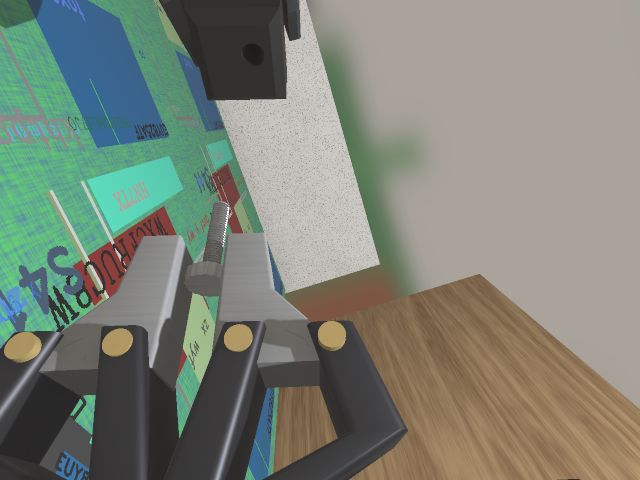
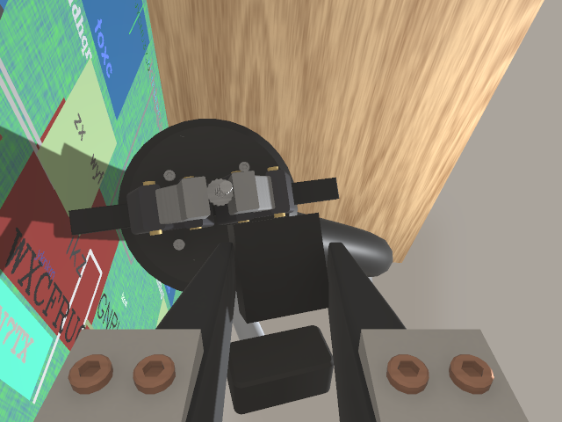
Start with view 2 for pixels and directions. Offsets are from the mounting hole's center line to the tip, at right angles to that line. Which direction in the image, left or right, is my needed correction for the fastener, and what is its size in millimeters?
Right, 12.9 mm
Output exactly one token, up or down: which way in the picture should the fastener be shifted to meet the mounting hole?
down
